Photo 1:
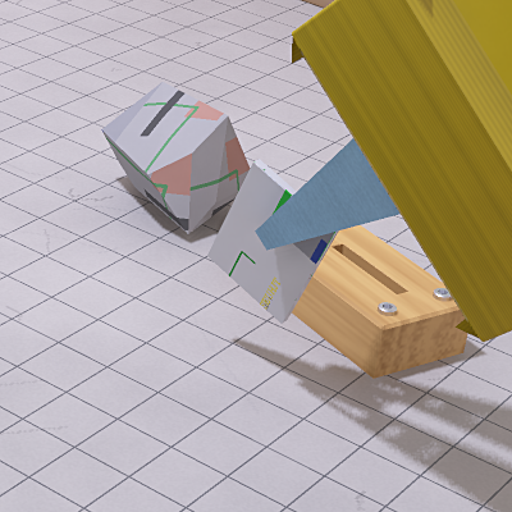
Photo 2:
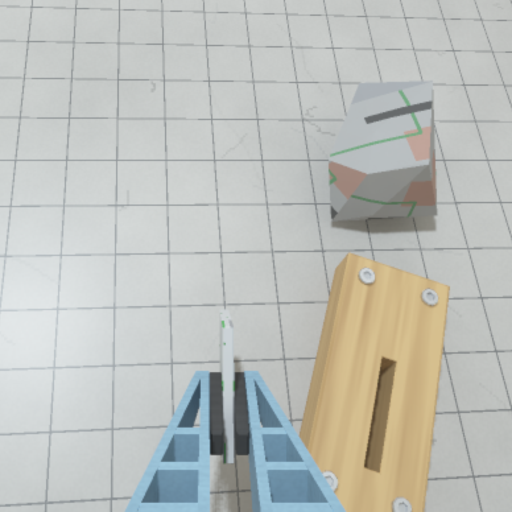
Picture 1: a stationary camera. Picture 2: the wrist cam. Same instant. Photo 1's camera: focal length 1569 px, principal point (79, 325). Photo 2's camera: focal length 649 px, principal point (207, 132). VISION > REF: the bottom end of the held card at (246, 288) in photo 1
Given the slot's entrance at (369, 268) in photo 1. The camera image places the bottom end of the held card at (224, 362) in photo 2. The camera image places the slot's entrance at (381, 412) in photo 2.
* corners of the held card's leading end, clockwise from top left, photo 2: (219, 309), (228, 309), (228, 417), (219, 417)
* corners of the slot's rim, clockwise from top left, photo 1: (331, 246), (343, 243), (408, 290), (396, 293)

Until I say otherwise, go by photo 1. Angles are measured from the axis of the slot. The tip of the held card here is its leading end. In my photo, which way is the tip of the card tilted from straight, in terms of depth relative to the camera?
Away from the camera

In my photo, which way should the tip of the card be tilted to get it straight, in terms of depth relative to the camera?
Toward the camera

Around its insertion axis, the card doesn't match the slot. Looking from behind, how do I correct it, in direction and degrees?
Clockwise by 18.6°

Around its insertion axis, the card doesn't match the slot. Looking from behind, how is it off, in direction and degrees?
Counter-clockwise by 18.6°

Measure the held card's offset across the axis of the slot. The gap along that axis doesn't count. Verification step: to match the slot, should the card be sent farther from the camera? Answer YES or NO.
YES

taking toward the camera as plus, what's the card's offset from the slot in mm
+27.4 mm

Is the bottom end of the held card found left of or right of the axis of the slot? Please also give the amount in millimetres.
27.8 mm left

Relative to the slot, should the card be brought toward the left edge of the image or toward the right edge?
It should be brought toward the right edge.
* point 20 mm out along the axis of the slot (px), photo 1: (383, 194)
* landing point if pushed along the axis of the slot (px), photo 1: (244, 304)
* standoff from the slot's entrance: 4.5 mm
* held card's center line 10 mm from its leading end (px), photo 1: (261, 260)
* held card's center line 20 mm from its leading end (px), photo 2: (226, 380)
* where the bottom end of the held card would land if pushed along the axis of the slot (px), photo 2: (221, 366)

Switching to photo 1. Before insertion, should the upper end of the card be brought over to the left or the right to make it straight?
left

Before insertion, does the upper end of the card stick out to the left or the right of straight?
right
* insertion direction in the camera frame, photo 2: [-0.11, 0.51, 0.85]
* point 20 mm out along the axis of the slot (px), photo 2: (413, 398)

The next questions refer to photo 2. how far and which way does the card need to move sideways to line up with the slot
37.9 mm right

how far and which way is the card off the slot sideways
37.9 mm left
